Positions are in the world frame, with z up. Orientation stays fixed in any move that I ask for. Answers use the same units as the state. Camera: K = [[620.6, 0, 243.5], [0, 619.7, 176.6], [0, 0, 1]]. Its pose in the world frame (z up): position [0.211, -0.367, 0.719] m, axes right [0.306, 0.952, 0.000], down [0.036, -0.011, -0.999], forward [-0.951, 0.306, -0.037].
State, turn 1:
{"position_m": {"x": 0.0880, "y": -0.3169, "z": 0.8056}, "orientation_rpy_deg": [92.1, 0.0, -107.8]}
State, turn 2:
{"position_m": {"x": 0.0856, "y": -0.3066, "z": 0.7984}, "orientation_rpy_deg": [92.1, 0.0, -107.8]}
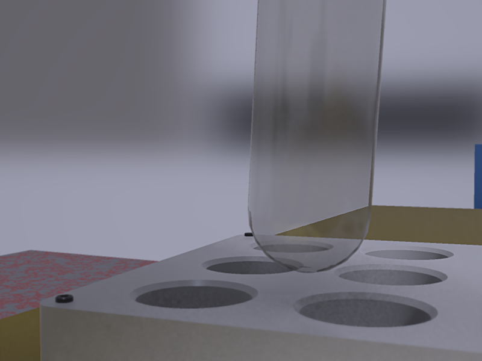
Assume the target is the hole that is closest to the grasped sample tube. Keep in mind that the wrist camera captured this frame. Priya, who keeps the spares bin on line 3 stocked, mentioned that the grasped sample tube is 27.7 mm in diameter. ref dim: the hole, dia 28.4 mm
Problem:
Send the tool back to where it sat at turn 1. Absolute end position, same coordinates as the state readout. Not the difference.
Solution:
{"x": 0.0880, "y": -0.3169, "z": 0.8056}
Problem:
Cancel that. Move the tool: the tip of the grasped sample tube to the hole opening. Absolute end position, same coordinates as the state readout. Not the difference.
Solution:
{"x": 0.0946, "y": -0.2965, "z": 0.7910}
